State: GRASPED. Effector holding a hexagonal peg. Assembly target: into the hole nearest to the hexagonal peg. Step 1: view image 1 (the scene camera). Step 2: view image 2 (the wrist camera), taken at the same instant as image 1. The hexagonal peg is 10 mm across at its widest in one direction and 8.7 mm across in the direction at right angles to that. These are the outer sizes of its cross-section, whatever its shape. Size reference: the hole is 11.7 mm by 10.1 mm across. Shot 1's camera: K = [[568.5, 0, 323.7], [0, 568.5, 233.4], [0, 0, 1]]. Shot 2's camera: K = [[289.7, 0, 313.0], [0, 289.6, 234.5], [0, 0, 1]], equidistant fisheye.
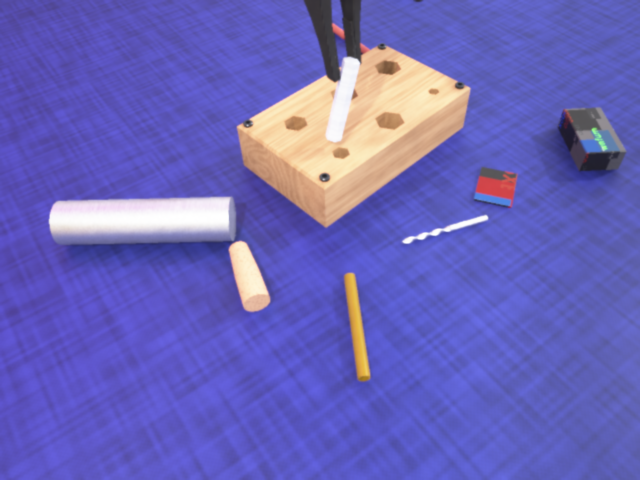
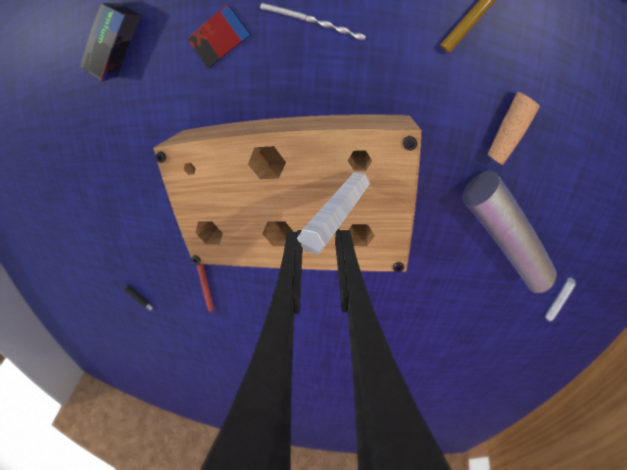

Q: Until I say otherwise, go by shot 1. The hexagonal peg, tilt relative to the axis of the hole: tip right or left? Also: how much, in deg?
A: 13° left
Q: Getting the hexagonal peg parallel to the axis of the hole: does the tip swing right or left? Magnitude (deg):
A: 13° right
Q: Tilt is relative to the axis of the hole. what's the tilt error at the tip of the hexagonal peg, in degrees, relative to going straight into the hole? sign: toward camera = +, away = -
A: +11°
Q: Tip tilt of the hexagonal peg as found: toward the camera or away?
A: As found, the tip is tilted 11° toward the camera.
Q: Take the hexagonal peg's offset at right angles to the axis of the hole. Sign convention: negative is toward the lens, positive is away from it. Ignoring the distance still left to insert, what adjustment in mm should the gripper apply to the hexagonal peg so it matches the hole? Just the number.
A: -5.2
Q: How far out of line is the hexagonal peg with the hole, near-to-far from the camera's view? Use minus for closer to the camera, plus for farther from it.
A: +5.2 mm
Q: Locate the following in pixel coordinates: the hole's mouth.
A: [341, 153]
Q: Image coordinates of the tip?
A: [333, 138]
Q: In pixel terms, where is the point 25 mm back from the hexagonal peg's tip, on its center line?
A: [341, 101]
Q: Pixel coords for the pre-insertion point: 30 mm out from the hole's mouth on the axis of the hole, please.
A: [340, 113]
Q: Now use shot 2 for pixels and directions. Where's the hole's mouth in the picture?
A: [359, 160]
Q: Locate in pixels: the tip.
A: [359, 181]
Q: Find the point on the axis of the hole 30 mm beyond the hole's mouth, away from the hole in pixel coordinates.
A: [359, 189]
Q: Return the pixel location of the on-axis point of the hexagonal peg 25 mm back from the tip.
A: [339, 206]
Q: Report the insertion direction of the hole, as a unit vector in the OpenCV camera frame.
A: [0.14, -0.57, 0.81]
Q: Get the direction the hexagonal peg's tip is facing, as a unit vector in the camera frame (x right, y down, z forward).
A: [0.43, -0.53, 0.73]
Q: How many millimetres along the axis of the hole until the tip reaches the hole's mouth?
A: 7.5 mm
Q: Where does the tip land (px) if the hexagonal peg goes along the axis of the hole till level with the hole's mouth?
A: [359, 174]
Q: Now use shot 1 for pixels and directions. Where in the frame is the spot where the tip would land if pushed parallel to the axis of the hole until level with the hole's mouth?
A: [333, 147]
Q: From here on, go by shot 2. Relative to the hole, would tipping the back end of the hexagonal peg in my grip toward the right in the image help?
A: Yes
